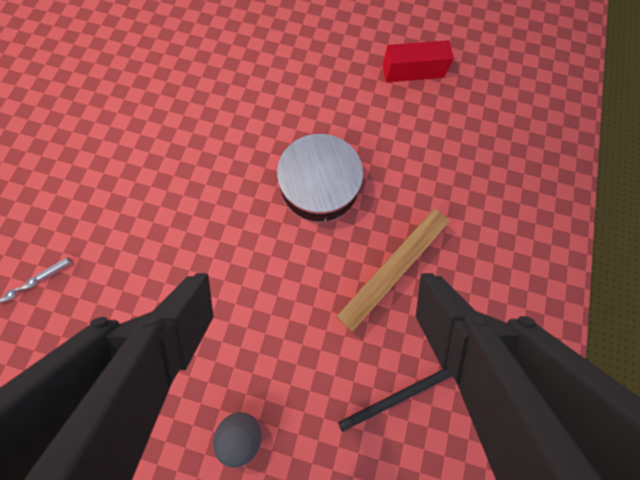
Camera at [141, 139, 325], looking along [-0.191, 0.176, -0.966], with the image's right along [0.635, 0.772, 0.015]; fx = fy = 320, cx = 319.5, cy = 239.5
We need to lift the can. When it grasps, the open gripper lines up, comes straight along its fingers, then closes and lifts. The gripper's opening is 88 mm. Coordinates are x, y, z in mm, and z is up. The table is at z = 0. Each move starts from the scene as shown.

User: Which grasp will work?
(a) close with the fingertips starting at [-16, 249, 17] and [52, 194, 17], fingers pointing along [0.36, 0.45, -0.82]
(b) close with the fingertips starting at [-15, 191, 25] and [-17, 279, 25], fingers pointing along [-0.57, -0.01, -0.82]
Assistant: (a)
